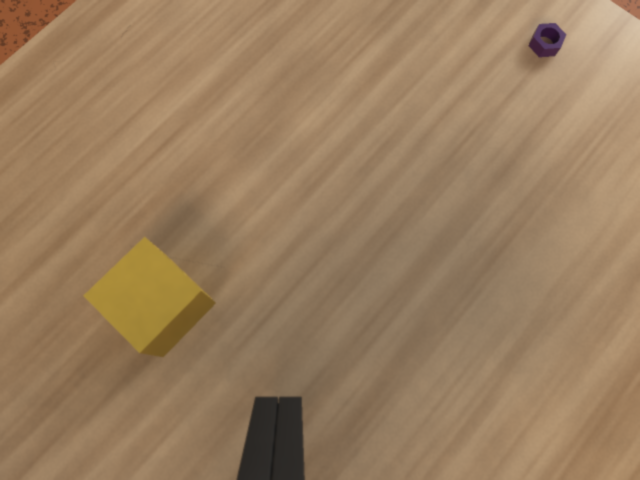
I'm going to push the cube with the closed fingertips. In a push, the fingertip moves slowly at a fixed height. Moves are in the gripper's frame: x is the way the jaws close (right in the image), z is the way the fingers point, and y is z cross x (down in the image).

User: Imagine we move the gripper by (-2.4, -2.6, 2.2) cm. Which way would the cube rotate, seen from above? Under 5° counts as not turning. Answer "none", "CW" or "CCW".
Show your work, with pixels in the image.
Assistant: The push goes from (279, 426) to (193, 292).
In the image, it goes mostly up.
The center of mass is at (154, 299). Projected to the push's height, it's at (149, 297).
The push's line passes right of the center of mass.
Pushing up, right of the center of mass, turns it counterclockwise.
Answer: CCW
